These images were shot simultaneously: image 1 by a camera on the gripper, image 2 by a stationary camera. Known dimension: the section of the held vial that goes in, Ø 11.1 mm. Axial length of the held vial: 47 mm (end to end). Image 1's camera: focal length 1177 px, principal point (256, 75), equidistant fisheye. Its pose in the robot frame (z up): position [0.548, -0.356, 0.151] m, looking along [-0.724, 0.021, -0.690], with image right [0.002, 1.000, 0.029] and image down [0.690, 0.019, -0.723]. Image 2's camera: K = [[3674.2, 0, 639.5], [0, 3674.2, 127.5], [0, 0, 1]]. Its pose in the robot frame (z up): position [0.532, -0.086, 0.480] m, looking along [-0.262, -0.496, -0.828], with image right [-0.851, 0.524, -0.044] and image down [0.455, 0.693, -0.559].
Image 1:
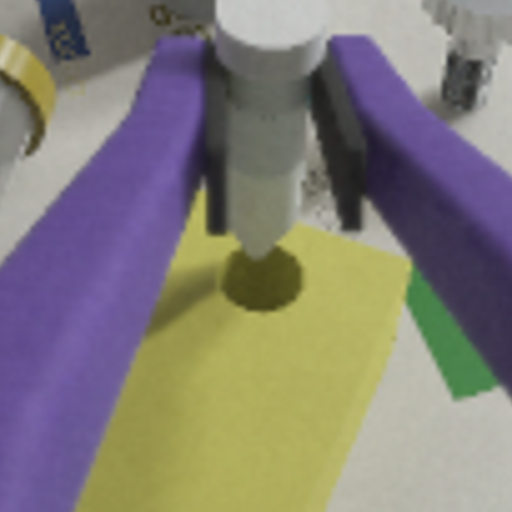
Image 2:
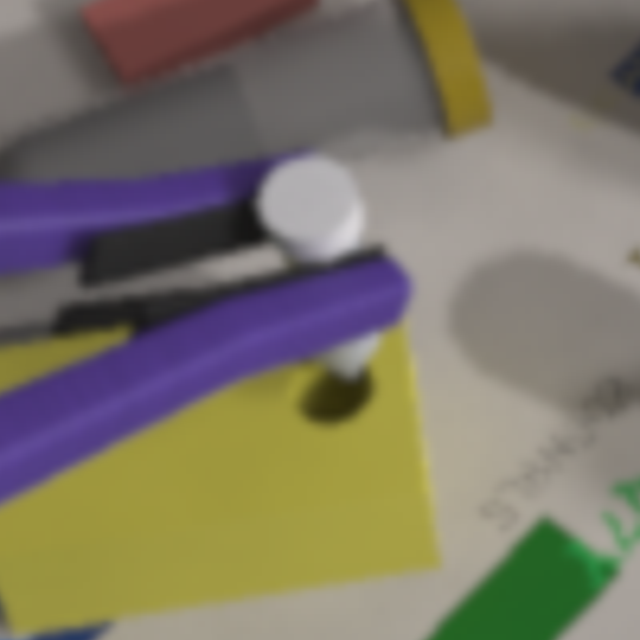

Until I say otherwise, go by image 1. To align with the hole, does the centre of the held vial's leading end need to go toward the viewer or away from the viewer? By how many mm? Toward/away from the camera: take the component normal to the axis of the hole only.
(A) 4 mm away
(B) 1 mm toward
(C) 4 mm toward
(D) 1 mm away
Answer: C
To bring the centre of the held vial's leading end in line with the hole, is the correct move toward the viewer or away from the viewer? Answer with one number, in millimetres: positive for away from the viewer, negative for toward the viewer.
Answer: -4
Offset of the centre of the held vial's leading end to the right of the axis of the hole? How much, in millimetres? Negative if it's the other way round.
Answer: -1
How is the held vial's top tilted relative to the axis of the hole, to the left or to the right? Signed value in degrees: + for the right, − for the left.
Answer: +0.5
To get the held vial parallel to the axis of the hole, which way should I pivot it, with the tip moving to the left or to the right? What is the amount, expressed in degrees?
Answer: 0.5° right
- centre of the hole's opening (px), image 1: (261, 277)
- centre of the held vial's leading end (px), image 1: (257, 251)
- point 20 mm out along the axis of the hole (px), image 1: (266, 187)
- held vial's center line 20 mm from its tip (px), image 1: (262, 161)
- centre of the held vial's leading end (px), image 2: (349, 368)
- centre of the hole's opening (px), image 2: (331, 388)
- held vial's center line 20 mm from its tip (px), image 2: (333, 299)
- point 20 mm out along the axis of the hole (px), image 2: (315, 317)
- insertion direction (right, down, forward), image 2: [0.04, 0.56, 0.83]
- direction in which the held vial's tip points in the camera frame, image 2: [0.05, 0.55, 0.84]
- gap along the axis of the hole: 1 mm
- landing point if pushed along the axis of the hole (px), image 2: (350, 373)
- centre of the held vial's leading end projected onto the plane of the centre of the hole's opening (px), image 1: (256, 257)
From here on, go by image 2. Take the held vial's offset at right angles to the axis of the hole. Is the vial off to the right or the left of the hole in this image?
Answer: The right
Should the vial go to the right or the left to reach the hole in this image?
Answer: The left
